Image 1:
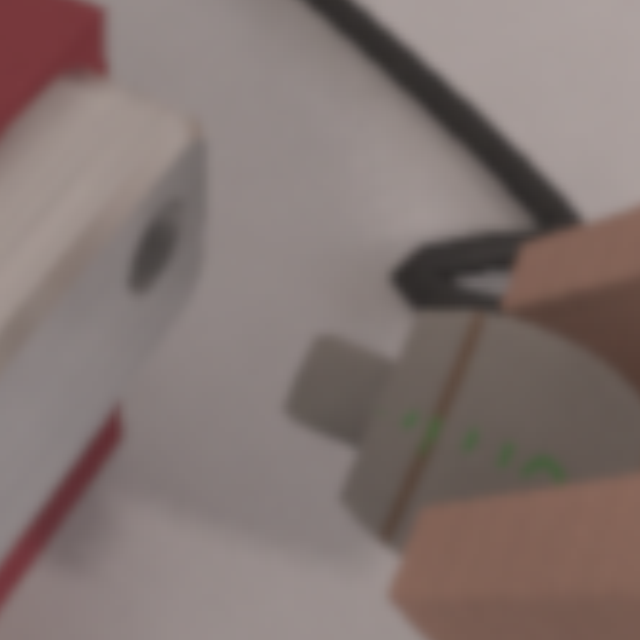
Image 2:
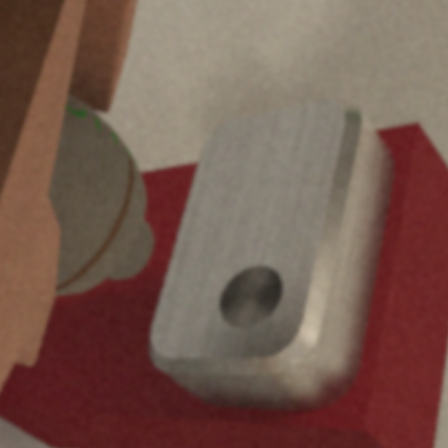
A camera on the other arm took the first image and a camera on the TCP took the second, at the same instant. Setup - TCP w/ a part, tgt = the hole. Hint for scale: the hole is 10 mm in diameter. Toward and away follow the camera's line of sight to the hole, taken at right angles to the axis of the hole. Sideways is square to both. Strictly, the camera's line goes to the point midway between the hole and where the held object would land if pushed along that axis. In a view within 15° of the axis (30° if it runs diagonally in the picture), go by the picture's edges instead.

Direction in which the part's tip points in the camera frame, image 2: [0.72, 0.40, 0.56]
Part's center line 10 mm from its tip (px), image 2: [80, 220]
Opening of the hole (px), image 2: [250, 296]
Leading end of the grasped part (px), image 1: [300, 372]
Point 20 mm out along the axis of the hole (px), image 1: [352, 338]
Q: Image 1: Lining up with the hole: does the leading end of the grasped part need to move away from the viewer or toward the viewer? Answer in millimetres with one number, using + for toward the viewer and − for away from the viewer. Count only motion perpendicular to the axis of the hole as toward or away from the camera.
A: +8.6
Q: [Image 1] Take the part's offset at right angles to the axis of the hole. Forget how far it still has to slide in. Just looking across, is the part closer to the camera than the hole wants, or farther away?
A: farther away
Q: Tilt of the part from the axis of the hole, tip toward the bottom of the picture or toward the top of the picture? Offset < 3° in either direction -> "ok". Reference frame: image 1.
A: ok
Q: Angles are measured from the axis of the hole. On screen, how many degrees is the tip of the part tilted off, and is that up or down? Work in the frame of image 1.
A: 2°, down
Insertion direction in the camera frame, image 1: [-0.87, -0.40, 0.28]
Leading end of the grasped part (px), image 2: [131, 251]
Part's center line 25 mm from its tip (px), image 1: [543, 476]
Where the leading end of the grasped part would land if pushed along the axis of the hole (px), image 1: [160, 306]
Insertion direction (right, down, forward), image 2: [0.64, 0.49, 0.59]
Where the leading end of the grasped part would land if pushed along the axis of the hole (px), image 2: [191, 304]
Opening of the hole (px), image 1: [156, 248]
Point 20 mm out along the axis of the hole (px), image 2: [171, 222]
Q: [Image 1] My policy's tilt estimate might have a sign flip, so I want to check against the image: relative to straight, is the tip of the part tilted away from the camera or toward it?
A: The tip is tilted toward the camera.
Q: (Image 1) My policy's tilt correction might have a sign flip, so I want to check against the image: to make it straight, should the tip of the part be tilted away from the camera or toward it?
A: The tip should be tilted away from the camera.
